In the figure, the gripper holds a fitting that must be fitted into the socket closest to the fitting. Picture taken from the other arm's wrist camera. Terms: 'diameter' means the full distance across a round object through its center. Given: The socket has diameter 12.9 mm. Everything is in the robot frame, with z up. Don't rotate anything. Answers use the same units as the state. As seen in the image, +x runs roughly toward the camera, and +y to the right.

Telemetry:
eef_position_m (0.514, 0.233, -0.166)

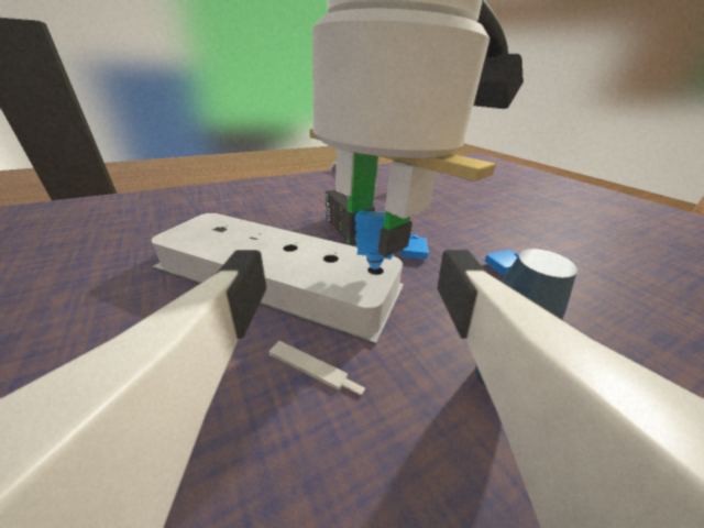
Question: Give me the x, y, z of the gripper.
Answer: (0.514, 0.233, -0.166)
